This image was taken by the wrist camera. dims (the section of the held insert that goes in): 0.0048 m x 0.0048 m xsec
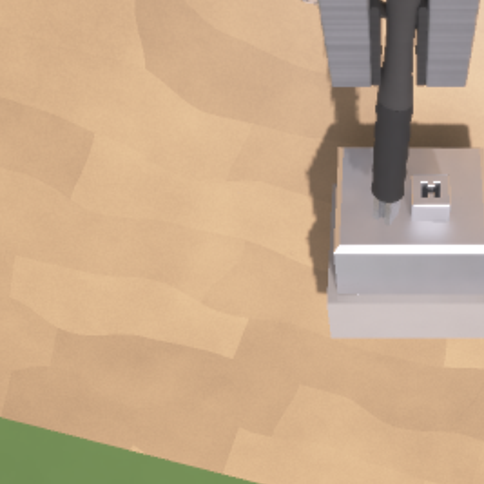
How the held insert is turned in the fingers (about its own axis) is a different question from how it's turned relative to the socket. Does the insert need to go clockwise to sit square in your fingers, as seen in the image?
No
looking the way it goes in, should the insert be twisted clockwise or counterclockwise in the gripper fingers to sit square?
counterclockwise
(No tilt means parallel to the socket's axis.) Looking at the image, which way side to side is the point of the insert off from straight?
Left
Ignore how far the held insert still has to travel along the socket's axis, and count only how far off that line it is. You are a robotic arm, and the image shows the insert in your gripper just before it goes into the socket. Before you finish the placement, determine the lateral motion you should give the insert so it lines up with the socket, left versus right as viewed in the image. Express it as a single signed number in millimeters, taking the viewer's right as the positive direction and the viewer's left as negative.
+11.4 mm
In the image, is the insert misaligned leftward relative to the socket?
Yes
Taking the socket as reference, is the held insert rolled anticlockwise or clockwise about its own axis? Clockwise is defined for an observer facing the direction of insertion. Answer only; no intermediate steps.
Clockwise
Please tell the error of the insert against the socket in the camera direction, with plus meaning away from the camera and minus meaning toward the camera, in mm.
-11.2 mm
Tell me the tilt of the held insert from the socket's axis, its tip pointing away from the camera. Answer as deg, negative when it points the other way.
-1
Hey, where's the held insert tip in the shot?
(385, 215)
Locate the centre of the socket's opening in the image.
(430, 189)
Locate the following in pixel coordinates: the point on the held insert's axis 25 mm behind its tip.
(390, 155)
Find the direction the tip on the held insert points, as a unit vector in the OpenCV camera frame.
[-0.06, 0.60, 0.80]
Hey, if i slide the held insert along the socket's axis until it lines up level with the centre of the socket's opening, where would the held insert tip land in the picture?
(385, 223)
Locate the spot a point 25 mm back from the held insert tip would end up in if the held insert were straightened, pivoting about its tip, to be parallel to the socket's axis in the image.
(385, 157)
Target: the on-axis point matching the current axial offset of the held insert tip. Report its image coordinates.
(431, 181)
